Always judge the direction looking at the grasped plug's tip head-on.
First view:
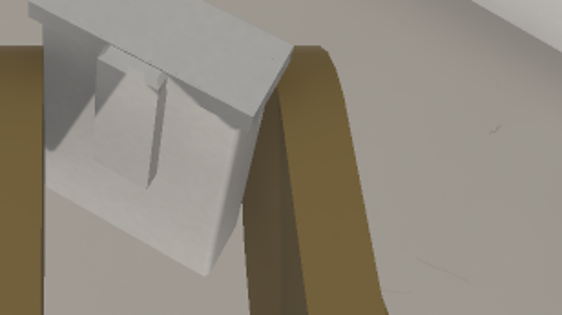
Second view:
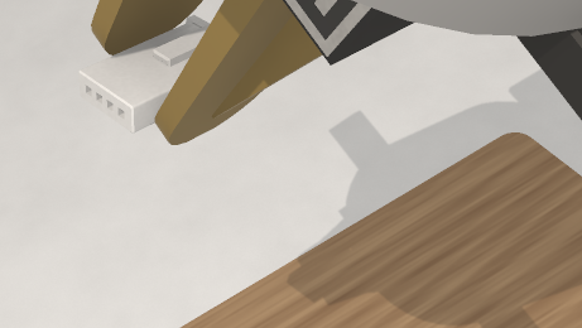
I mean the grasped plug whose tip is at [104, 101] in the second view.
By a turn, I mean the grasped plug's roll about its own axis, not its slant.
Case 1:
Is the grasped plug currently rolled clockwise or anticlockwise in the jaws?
anticlockwise

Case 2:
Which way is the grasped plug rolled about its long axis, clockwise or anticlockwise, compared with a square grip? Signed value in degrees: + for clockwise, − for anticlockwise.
-31.4
